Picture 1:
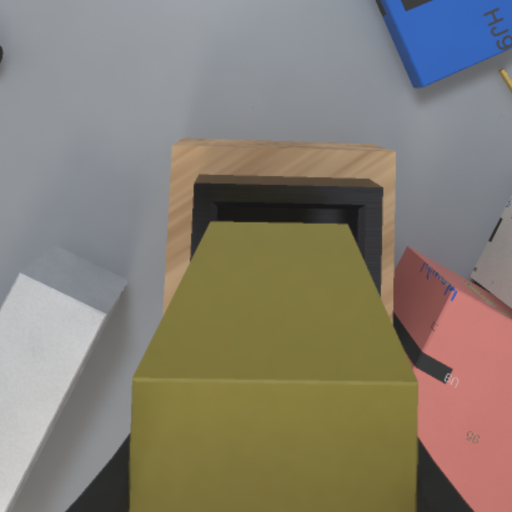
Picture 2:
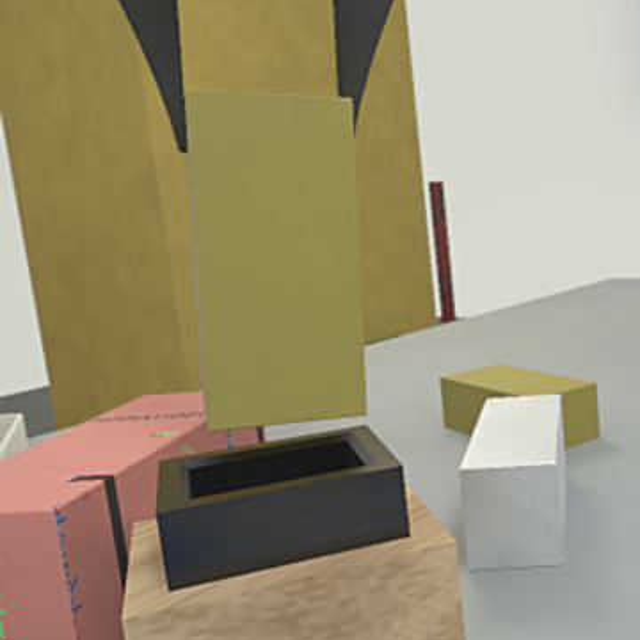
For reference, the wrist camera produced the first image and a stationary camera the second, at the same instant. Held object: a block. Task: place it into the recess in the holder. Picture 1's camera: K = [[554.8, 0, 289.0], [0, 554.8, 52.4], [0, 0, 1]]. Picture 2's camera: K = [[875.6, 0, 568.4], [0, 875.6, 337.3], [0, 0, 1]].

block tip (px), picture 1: (278, 272)
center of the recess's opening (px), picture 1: (287, 264)
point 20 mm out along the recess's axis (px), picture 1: (292, 285)
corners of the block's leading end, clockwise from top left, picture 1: (210, 221), (347, 223), (345, 324), (207, 321)
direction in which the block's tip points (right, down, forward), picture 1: [-0.01, 0.04, 1.00]
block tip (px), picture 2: (284, 414)
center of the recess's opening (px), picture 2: (275, 462)
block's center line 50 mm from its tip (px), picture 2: (273, 236)
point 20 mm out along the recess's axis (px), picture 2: (266, 394)
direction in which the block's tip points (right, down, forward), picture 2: [0.02, 0.99, 0.11]
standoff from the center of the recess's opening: 1.40 cm
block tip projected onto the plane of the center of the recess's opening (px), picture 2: (290, 461)
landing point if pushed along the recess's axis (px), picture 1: (275, 259)
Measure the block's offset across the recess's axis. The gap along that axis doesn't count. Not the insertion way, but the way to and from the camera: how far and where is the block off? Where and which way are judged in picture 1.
2.8 mm too close to the camera
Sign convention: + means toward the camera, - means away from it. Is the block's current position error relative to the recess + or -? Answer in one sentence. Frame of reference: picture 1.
The error is +.
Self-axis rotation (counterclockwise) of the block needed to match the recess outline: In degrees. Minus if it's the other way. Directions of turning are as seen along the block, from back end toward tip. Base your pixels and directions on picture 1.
-1
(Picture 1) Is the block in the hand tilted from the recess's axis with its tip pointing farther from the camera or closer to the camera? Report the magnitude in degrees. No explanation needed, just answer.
closer, 1 degree
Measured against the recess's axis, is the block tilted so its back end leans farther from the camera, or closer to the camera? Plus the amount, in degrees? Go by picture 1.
farther, 1 degree
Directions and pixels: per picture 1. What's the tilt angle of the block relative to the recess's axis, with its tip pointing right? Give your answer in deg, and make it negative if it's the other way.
5
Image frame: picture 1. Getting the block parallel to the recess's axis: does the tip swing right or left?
left
